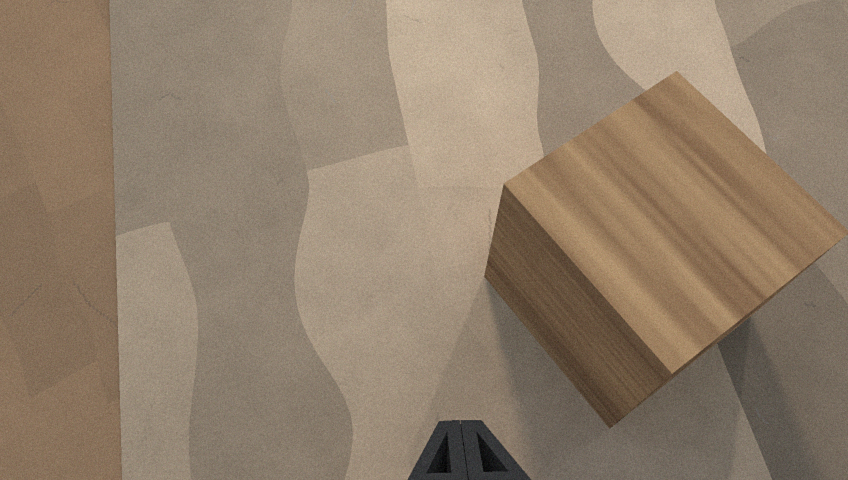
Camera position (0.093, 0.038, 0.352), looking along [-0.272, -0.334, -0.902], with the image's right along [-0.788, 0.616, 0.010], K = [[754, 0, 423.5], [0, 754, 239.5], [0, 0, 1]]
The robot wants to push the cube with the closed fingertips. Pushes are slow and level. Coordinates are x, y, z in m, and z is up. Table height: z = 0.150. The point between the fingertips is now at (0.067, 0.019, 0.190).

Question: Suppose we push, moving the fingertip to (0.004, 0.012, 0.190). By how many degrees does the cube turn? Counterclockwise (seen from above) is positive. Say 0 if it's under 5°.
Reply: 0
